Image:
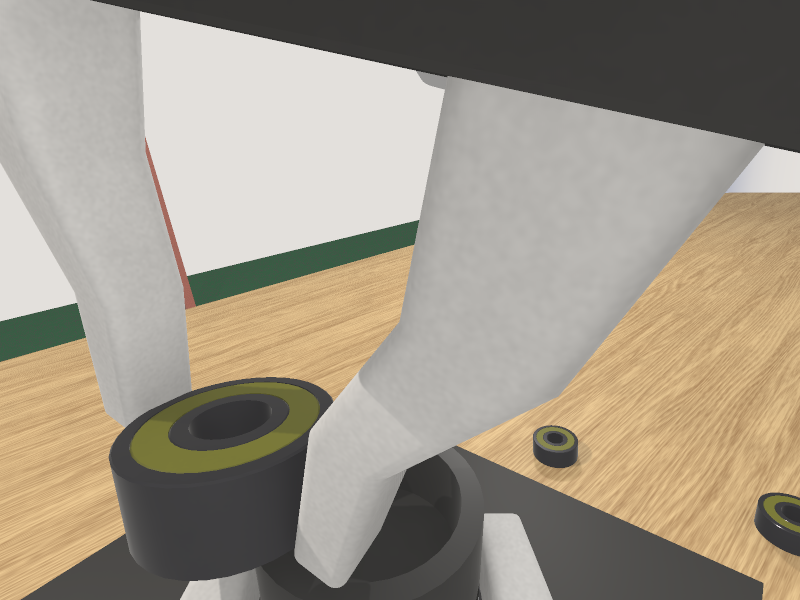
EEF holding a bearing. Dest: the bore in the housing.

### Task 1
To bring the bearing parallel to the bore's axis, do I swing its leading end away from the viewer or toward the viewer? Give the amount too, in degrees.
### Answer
Away, 6°
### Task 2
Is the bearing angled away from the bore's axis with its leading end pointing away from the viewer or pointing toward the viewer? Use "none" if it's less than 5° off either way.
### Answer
Toward
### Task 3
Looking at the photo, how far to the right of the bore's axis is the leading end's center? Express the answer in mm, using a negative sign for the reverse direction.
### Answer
-20.9
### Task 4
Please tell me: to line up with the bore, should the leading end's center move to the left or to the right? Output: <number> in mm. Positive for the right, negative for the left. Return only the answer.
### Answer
20.9
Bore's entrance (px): (368, 493)
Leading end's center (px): (242, 494)
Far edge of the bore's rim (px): (352, 436)
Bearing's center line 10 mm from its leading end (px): (235, 440)
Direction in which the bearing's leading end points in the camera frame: [0.04, 0.97, 0.23]
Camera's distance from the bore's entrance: 8.2 cm
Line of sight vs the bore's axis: 46°
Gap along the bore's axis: 4.0 mm
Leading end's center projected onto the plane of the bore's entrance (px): (246, 512)
